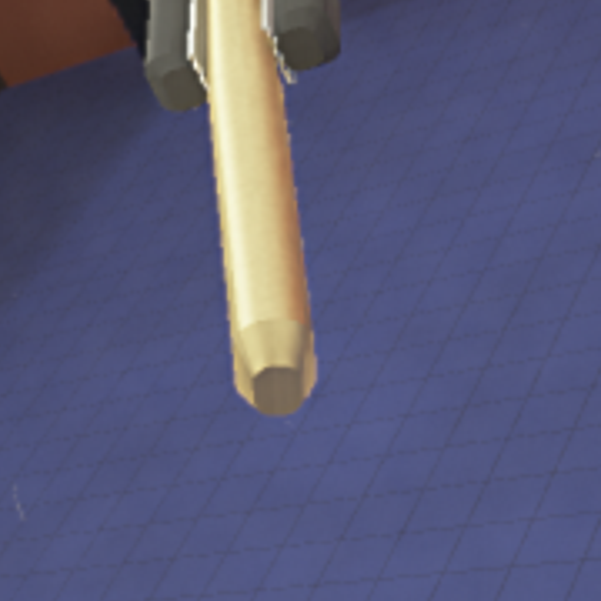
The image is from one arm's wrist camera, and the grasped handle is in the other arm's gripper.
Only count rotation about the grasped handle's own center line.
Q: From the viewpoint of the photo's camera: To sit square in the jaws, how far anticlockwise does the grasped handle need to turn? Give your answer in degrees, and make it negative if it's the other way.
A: 18.8

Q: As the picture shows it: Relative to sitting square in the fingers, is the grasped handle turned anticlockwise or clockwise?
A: Clockwise
